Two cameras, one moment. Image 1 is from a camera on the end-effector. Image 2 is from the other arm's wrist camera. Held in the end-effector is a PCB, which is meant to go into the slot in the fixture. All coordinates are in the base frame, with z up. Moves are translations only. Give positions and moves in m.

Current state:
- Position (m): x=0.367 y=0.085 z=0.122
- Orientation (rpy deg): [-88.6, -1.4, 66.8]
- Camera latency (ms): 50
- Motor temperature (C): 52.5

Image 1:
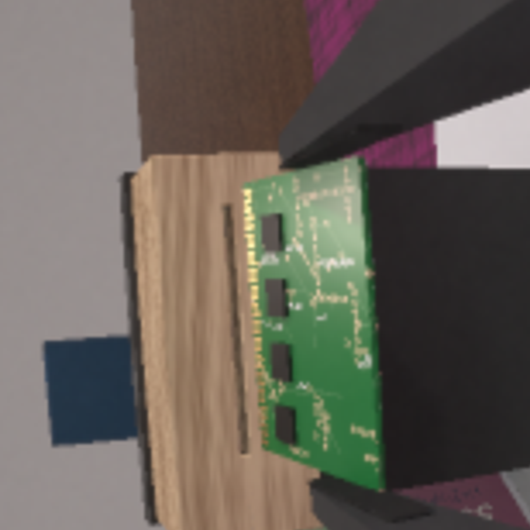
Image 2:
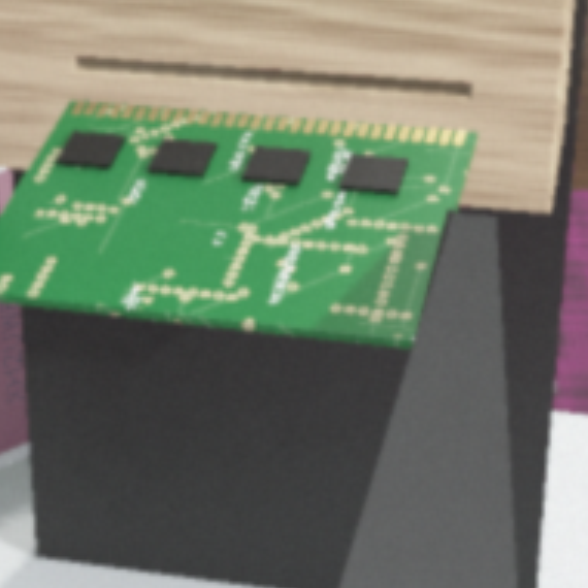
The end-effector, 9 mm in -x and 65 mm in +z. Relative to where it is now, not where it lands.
x=-0.009 y=0.000 z=0.065
